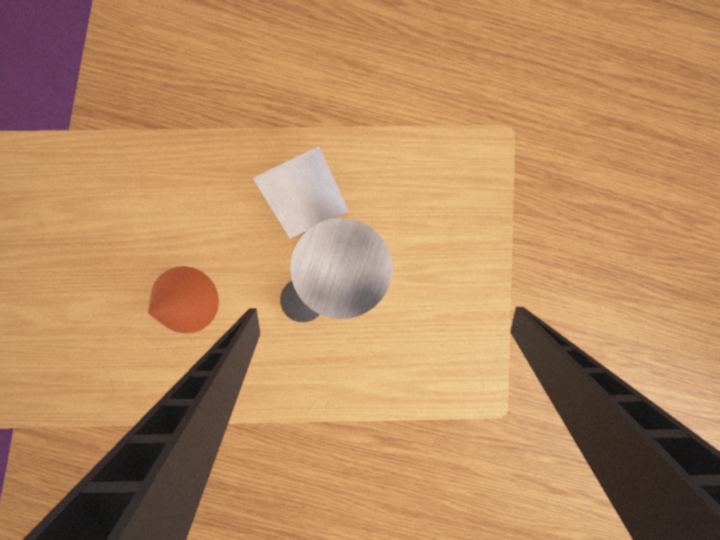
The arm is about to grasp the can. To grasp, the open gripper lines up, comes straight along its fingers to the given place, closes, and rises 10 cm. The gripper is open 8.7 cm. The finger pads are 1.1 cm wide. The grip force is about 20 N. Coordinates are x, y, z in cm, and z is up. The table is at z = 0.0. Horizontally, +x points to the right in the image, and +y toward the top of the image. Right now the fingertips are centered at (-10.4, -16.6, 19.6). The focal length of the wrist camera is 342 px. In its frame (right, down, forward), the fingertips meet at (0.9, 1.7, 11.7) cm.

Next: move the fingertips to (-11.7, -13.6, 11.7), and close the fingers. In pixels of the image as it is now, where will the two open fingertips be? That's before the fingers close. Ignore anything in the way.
(273, 234) and (428, 234)

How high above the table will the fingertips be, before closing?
11.7 cm

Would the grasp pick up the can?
Yes.

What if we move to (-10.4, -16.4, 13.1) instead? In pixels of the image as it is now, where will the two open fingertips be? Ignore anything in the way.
(293, 287) and (457, 286)

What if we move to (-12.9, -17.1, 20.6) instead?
(168, 344) and (444, 342)

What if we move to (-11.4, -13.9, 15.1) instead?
(263, 239) and (449, 238)

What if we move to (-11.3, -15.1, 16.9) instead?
(253, 267) and (461, 266)
